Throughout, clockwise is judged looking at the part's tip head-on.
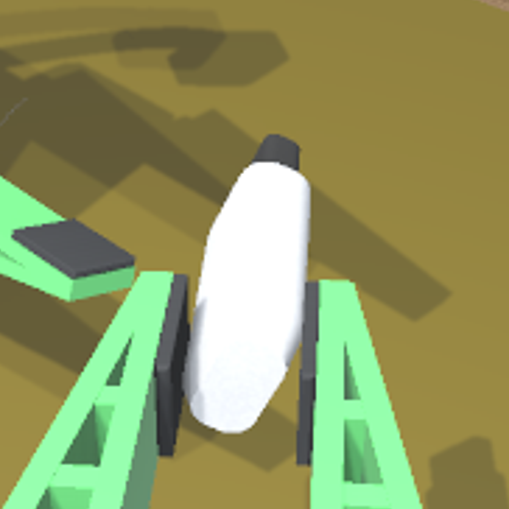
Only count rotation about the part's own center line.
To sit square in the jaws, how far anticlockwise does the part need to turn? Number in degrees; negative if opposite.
-24.3

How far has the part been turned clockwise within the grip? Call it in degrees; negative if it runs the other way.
-24.3
